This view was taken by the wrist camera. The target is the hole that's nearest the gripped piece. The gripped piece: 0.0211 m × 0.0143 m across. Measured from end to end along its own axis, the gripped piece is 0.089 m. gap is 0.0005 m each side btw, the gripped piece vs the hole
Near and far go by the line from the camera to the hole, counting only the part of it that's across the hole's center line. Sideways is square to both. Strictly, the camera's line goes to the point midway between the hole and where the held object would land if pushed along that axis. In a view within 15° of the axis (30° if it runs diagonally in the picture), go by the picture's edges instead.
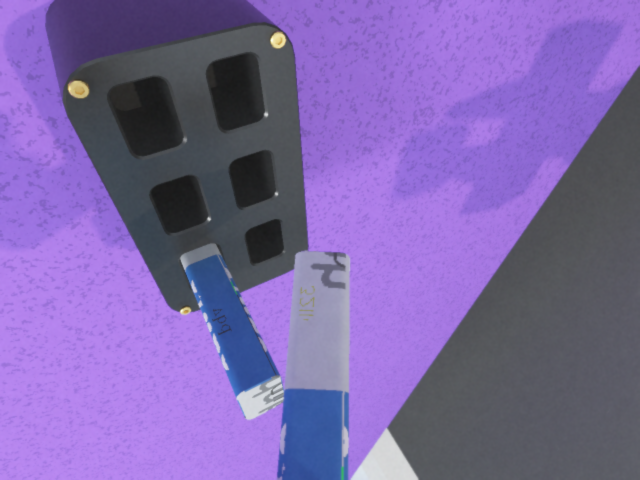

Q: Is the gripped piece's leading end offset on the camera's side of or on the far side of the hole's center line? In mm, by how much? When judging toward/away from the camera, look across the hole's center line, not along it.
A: 3.3 mm to the camera's side
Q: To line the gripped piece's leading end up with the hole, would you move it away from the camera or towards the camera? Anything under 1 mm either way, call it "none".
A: Away
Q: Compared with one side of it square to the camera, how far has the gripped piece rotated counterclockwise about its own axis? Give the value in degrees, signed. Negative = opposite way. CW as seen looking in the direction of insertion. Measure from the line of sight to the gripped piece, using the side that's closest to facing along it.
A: 0.3
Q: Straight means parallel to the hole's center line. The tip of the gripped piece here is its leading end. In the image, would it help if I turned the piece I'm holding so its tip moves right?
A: No
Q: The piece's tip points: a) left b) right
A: b
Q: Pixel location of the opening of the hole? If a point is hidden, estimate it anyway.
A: x=254, y=181
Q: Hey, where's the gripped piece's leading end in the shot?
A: x=322, y=269
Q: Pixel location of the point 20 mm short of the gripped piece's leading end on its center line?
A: x=319, y=339
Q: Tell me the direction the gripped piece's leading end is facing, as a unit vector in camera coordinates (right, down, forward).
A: [0.04, -0.85, 0.53]
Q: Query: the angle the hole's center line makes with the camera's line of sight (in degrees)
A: 41.7
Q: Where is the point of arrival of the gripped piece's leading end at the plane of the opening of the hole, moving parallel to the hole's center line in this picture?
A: x=255, y=172
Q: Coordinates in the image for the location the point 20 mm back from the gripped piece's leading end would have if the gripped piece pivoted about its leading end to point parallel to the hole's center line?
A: x=359, y=325
